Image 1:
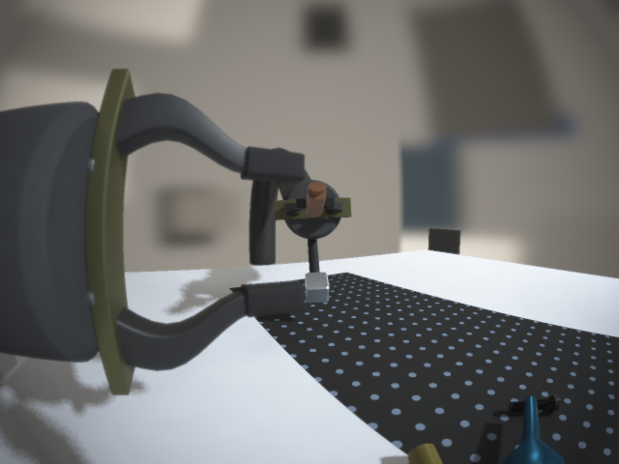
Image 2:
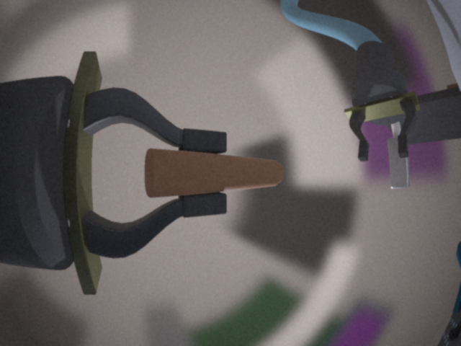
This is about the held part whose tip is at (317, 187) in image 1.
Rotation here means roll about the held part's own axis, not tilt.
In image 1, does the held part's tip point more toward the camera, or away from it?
toward
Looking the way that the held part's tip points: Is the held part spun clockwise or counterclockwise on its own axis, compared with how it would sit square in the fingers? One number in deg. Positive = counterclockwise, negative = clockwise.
-2
